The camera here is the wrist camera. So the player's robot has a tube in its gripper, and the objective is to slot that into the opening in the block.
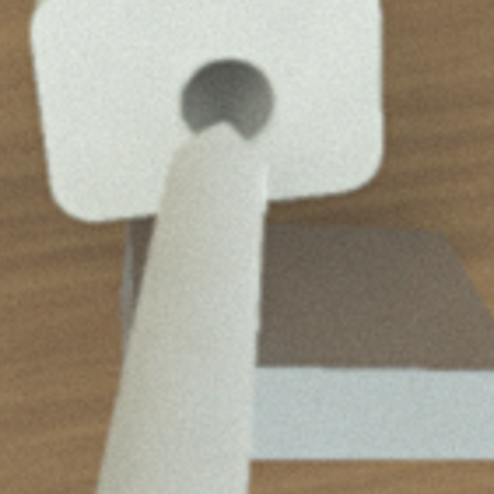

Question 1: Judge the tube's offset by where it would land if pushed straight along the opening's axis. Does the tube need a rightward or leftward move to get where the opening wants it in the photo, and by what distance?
Rightward, 1.5 mm
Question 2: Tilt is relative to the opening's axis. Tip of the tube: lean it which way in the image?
Left
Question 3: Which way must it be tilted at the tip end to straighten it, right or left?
left
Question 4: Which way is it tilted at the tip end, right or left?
right
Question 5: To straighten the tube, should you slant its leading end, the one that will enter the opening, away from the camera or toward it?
away
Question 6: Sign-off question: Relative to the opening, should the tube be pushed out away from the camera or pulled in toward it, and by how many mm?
In toward the camera, 1.6 mm
